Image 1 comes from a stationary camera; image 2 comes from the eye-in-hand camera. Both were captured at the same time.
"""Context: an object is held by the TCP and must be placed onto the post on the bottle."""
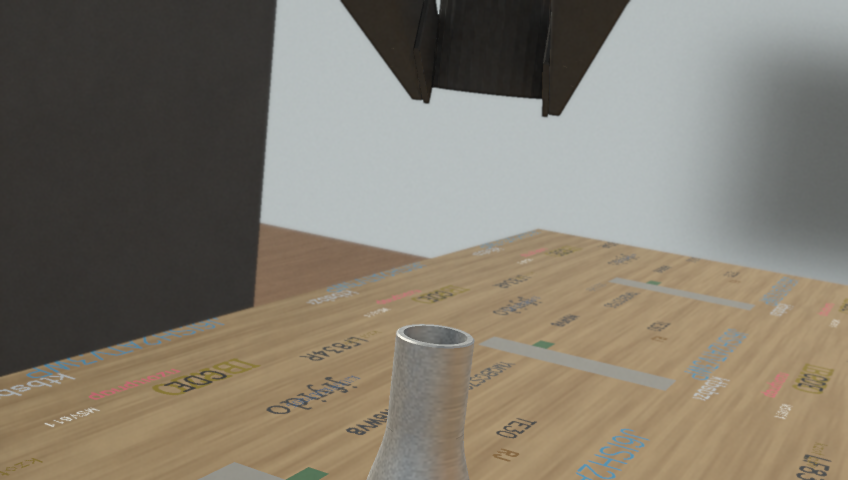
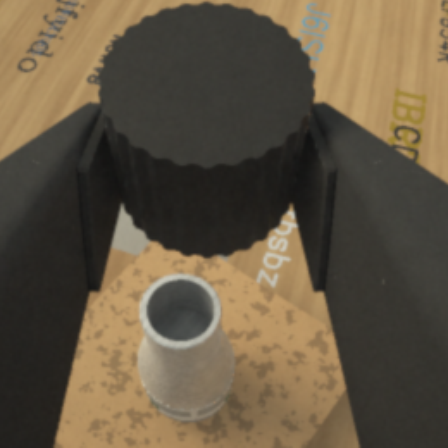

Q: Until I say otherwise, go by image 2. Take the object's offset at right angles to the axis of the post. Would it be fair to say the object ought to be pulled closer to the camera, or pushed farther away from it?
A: pushed
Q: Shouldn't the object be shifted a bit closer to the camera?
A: No
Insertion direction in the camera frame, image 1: [-0.10, 0.98, 0.18]
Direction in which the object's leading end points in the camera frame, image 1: [-0.10, 0.98, 0.18]
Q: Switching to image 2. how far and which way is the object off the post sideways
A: 5 mm right
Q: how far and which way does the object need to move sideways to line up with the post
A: 5 mm left
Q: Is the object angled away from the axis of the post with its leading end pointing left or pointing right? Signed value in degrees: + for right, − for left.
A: 0
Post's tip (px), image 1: (435, 334)
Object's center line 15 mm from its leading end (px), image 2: (206, 109)
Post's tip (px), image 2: (180, 309)
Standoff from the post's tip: 52 mm
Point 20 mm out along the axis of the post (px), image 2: (176, 272)
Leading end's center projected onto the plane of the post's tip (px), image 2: (206, 311)
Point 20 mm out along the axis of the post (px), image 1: (445, 243)
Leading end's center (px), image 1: (488, 93)
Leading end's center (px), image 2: (206, 178)
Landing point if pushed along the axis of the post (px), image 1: (459, 338)
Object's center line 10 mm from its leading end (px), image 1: (493, 43)
